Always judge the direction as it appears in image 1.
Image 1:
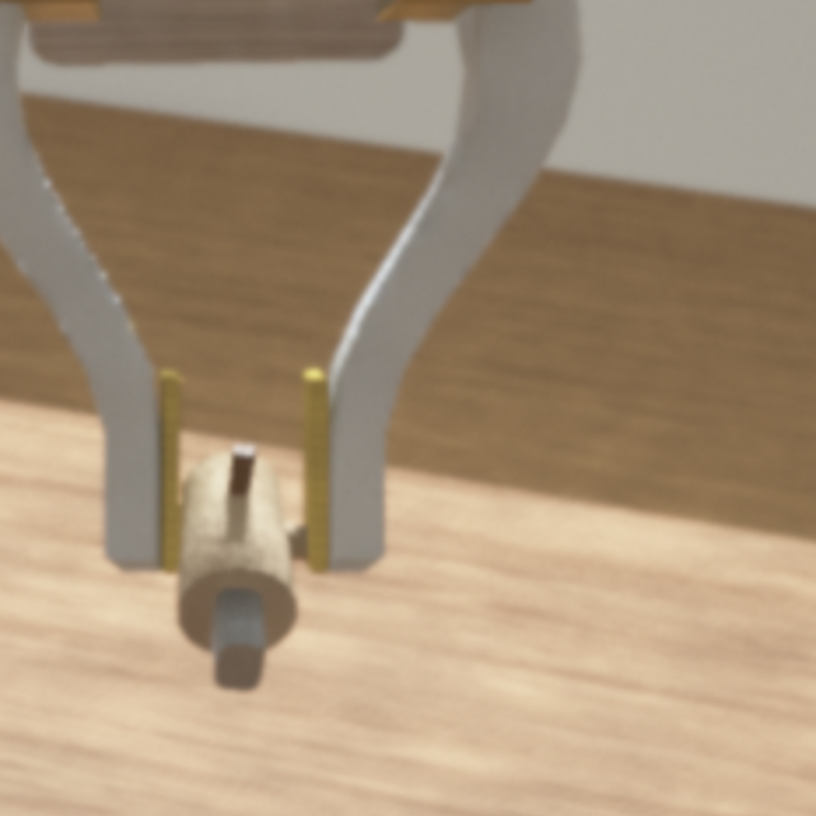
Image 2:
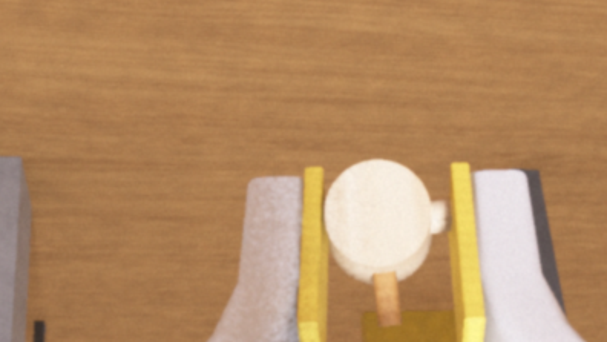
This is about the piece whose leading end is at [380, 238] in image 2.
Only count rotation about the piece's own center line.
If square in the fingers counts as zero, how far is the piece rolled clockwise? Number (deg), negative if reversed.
4.7
